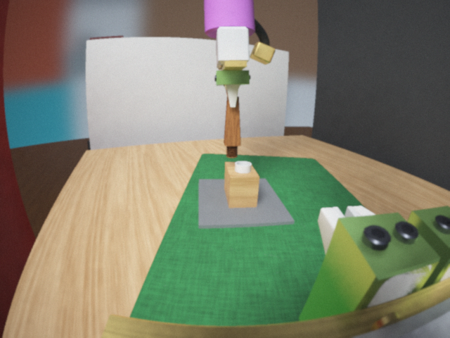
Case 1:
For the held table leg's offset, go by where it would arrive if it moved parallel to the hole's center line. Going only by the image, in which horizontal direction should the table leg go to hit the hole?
Rightward
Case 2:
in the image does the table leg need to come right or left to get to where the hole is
right
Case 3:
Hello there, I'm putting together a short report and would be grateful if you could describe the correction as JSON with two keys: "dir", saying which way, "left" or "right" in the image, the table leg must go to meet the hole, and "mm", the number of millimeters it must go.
{"dir": "right", "mm": 15.4}
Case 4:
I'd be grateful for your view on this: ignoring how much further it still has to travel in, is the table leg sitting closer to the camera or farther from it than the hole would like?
farther
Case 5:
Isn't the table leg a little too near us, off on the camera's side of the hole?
No
